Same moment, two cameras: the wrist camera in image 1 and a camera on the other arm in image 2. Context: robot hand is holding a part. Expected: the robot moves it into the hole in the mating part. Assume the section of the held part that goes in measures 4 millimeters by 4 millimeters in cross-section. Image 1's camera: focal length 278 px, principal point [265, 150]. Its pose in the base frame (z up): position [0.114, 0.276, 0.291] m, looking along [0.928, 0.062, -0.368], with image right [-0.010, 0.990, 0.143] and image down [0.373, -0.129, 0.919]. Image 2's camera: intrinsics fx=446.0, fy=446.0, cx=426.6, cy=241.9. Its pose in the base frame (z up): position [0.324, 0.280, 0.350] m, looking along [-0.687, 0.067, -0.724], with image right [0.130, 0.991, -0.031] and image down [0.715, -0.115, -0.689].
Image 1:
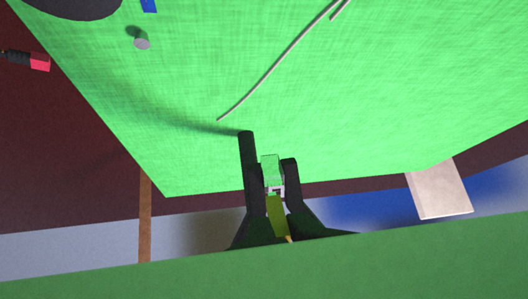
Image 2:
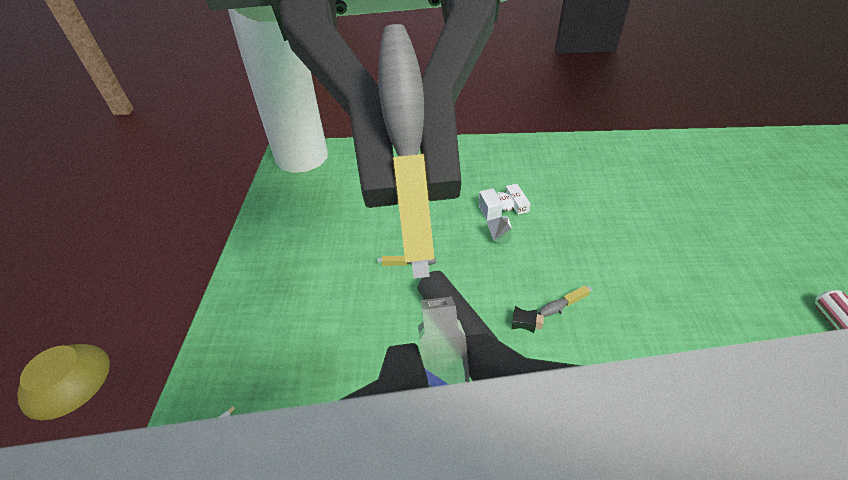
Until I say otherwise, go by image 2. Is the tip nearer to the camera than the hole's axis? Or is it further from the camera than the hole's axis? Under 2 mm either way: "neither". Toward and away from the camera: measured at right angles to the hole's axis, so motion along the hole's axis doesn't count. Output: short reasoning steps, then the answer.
Image 2: tip at [421, 275], hole at [437, 302]
Image 1: tip at [271, 195], hole at [276, 192]
Let g be the gap along the axis, d the offset away from image 2's camera, and s the offset to the right in image 2
s ≈ -3.4 mm
In image 2 it looks 7.3 mm out along the axis: 0.96 g + 0.29 d = 7.3
In image 1 it looks 0.8 mm out along the axis: 0.64 g - 0.75 d + 0.14 s = 0.8
Solving: g = 6.5 mm, d = 3.8 mm
Final answer: further

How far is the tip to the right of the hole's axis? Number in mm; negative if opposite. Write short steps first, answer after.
Tip at [421, 275], hole at [437, 302]
Gap along the axis ≈ 6.5 mm
Pushed straight in, it lands at [423, 300]
Its miss has a component of 13.4 px to the left
Scale that way ≈ 3.92 px/mm
Offset = 13.4 / 3.92 = 3.4 mm
Final answer: -3.4
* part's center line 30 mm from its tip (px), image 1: [281, 242]
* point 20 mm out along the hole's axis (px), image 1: [283, 219]
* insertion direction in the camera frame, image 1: [-0.12, -0.50, 0.86]
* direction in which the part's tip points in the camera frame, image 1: [-0.12, -0.50, 0.86]
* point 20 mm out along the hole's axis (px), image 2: [429, 224]
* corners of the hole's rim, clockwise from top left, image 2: [428, 301], [445, 299], [446, 304], [429, 306]
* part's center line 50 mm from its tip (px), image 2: [399, 73]
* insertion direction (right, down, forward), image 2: [0.10, 0.98, 0.16]
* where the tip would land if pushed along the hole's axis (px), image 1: [270, 187]
